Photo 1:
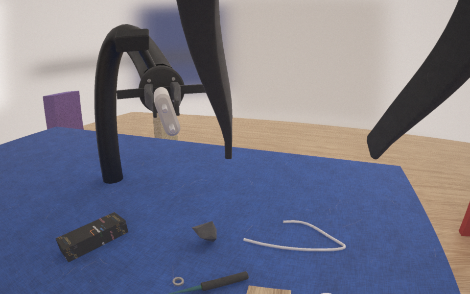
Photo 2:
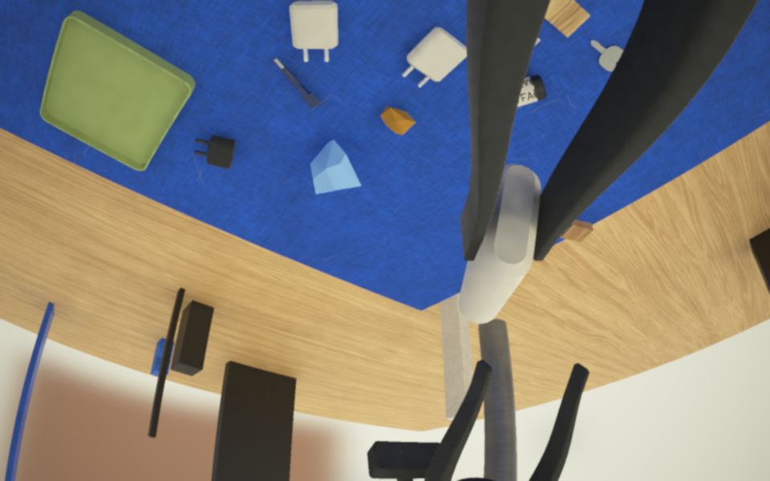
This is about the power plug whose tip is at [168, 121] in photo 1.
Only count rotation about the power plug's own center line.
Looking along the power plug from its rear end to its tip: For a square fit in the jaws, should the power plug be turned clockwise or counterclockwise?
counterclockwise
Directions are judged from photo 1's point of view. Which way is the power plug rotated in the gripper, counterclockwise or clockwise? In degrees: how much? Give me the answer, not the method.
counterclockwise, 16°
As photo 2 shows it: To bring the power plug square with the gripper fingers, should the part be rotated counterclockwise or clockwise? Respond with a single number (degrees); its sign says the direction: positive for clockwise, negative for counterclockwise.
-16
